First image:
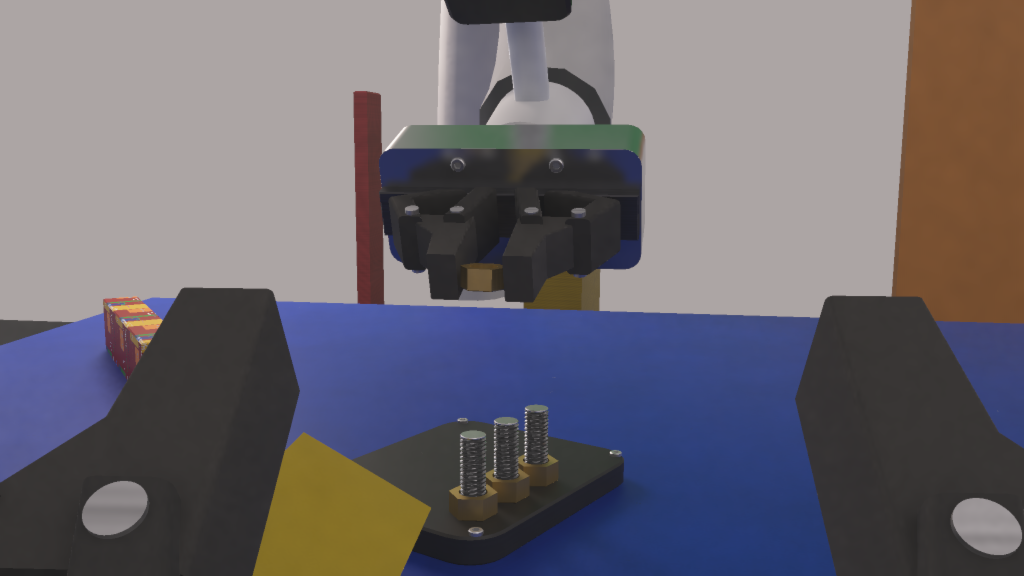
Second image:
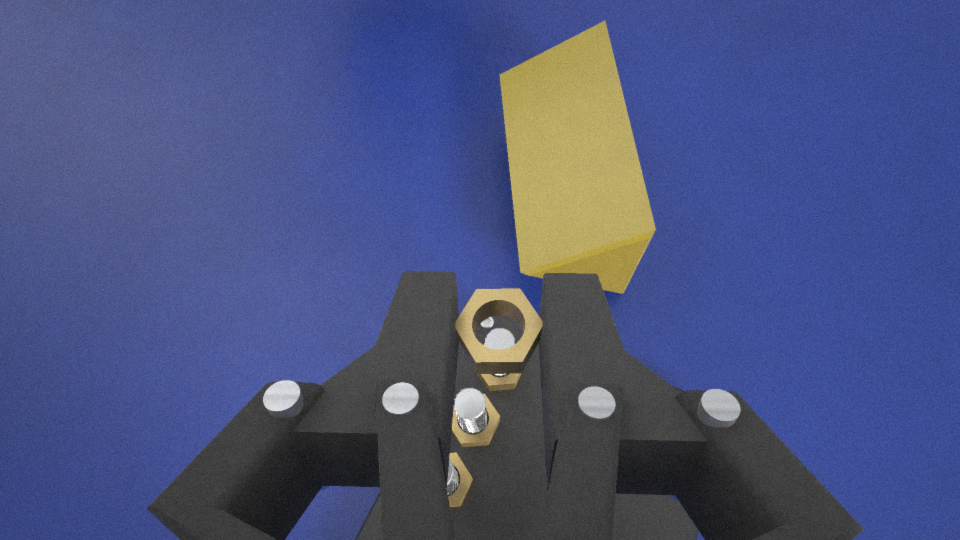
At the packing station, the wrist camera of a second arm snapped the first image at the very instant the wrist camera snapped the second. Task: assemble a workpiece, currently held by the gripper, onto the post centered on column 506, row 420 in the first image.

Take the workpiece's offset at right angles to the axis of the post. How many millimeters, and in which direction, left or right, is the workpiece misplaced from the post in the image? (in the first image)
7.3 mm, left
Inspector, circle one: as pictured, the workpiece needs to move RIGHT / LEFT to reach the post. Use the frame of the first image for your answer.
Right
